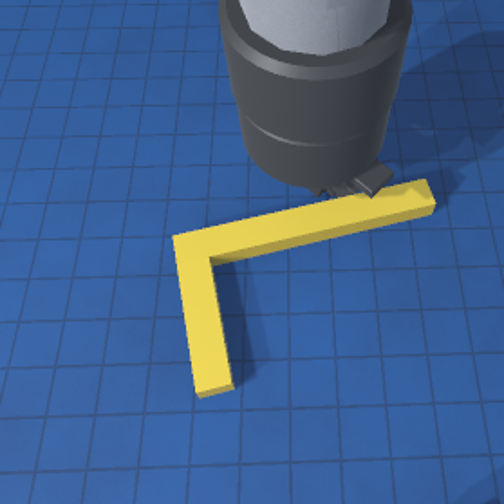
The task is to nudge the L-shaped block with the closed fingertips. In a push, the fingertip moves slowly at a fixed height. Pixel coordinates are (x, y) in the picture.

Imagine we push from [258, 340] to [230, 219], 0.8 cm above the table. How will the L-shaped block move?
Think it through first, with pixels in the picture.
In the picture, it goes mostly up.
The center of mass is at [276, 254].
The push's line passes left of the center of mass.
Pushing up, left of the center of mass, turns it clockwise.
Answer: It slides, and turns clockwise by about 20° (seen from above).
